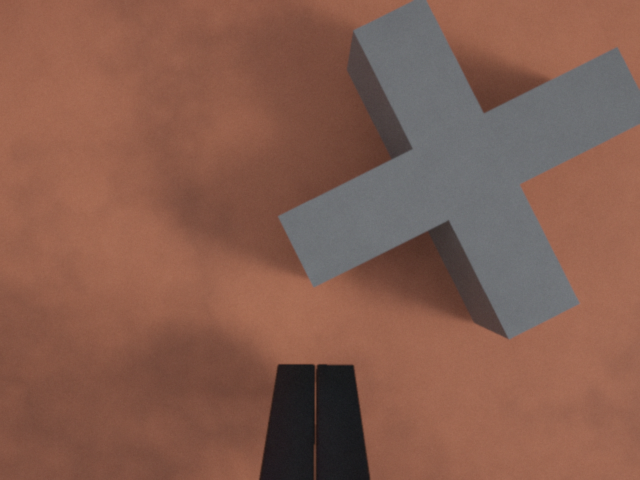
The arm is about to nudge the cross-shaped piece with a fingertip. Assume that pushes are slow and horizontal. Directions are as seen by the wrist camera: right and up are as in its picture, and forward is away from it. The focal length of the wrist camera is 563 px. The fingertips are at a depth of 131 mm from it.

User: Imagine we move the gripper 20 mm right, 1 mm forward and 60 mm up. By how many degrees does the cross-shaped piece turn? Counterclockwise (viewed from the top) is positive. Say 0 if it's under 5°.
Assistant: -37

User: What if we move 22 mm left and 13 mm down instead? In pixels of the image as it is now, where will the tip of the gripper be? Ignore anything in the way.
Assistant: (222, 456)
